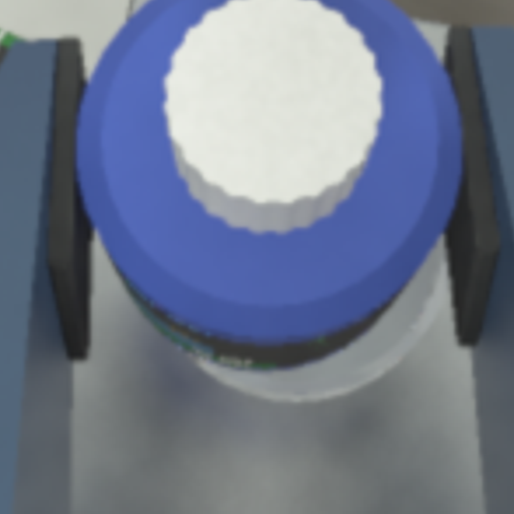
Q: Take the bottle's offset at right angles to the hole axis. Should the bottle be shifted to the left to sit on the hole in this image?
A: No
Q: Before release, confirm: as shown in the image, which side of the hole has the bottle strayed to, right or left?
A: Left
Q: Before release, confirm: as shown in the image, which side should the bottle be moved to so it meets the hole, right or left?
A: Right
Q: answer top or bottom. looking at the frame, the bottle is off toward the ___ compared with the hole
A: bottom
